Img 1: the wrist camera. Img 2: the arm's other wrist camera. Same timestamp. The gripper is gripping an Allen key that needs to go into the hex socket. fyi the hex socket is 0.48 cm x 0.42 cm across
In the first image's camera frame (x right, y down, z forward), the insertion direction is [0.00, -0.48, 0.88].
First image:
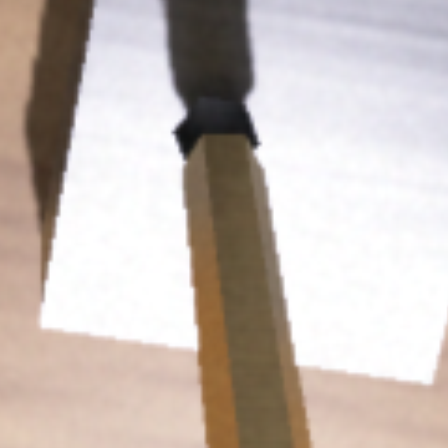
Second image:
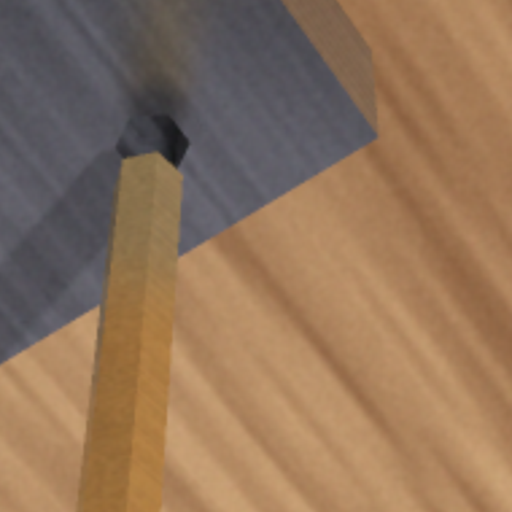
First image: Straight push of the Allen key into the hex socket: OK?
No. Roll the Allen key 9° clockwise, as seen from its rear end. Then slide it straight in.

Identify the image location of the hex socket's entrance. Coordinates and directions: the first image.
(216, 137)

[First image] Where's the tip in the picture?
(222, 168)

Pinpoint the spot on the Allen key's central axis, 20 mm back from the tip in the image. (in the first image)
(242, 320)

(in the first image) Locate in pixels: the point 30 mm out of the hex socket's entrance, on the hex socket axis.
(249, 372)

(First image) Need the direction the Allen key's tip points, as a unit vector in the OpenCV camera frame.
[0.00, -0.47, 0.88]

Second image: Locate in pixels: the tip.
(148, 180)

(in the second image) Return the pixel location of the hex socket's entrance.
(152, 145)

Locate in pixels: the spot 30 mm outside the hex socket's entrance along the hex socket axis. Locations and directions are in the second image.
(128, 414)

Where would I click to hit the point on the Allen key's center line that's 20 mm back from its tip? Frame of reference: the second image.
(132, 360)

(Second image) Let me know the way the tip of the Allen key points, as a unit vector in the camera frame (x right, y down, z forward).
[0.01, -0.62, 0.79]

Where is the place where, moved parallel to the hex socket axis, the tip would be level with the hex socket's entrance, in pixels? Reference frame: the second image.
(151, 144)

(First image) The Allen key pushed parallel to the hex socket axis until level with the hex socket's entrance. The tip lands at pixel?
(218, 137)
